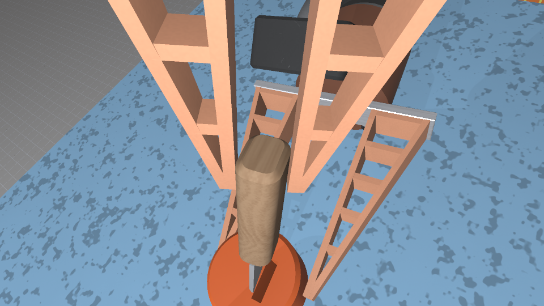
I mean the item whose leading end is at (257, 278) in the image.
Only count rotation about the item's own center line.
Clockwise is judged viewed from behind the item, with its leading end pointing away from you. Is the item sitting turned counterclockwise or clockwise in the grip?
clockwise
